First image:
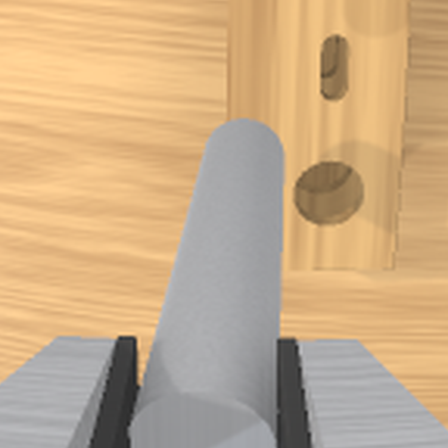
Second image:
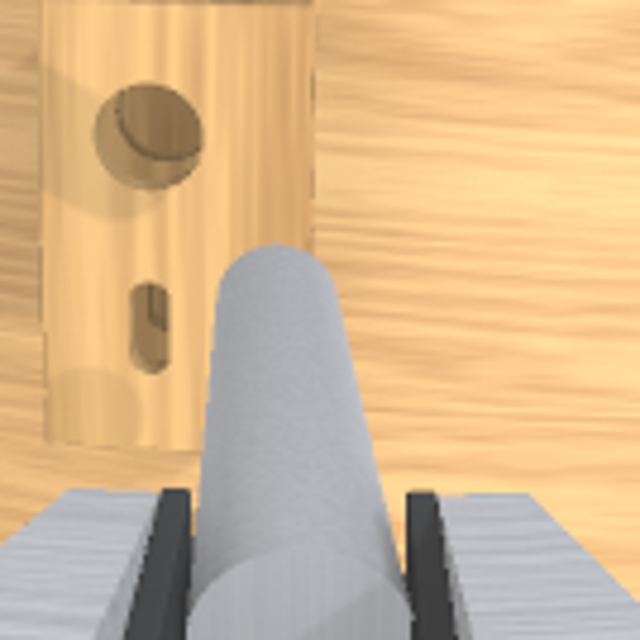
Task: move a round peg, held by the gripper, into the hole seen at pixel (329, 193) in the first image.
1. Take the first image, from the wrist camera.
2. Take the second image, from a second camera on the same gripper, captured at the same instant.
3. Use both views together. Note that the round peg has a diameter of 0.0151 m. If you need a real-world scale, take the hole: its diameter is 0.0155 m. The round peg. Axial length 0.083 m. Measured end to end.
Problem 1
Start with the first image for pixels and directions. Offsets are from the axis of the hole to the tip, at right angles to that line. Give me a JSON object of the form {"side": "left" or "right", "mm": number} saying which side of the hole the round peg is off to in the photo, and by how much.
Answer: {"side": "left", "mm": 15.5}
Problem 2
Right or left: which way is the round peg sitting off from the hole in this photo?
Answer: left
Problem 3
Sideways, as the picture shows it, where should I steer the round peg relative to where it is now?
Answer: Further right
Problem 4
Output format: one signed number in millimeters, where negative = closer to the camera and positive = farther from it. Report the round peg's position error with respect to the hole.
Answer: -19.8
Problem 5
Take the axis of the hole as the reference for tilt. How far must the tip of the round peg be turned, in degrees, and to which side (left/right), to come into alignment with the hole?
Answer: 3.9 degrees, left
